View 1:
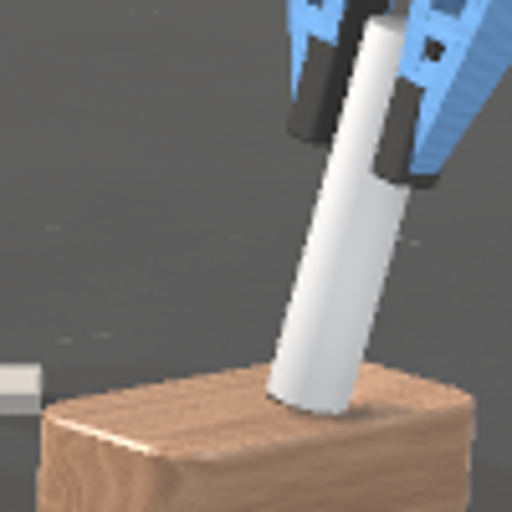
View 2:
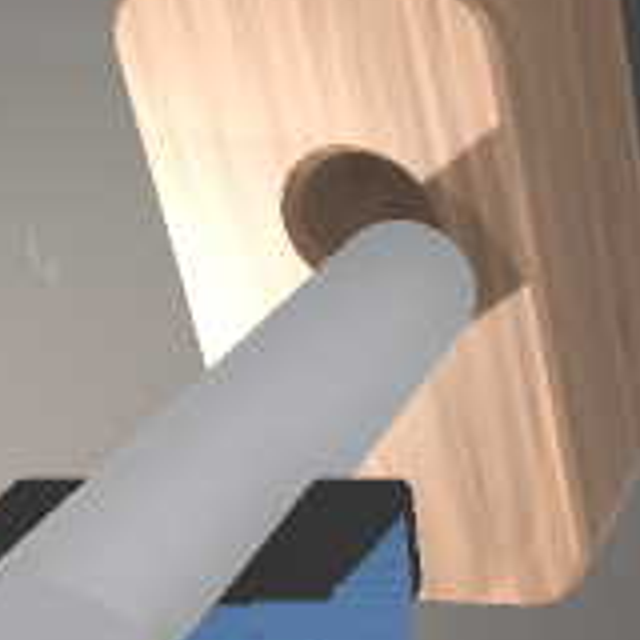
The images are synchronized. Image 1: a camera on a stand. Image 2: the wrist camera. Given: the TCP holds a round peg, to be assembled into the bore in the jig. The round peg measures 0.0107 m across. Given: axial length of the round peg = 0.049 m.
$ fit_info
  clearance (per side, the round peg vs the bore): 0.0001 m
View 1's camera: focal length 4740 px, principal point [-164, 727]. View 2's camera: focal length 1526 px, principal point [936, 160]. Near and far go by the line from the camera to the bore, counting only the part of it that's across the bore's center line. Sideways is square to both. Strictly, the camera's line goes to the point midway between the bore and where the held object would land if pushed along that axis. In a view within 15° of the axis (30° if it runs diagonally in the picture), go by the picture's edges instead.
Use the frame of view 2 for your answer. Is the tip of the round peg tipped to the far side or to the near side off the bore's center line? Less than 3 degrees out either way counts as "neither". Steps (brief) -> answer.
If it were straight, the round peg would be seen about 39° from end-on
It's seen about 28° from end-on
Its rear end leans 39 - 28 = 11° to the near side, so its tip points to the far side
So: far side
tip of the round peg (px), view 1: [307, 398]
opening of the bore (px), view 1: [315, 397]
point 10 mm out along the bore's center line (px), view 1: [320, 322]
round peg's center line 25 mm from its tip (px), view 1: [358, 212]
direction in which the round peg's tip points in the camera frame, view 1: [-0.23, 0.91, 0.35]
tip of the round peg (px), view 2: [405, 287]
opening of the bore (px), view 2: [362, 223]
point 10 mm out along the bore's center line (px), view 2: [292, 286]
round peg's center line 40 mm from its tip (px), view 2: [145, 573]
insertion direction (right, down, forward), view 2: [0.14, -0.40, 0.91]
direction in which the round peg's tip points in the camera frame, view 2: [-0.01, -0.28, 0.96]
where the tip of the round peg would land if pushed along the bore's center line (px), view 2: [412, 279]
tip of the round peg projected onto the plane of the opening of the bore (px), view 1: [306, 407]
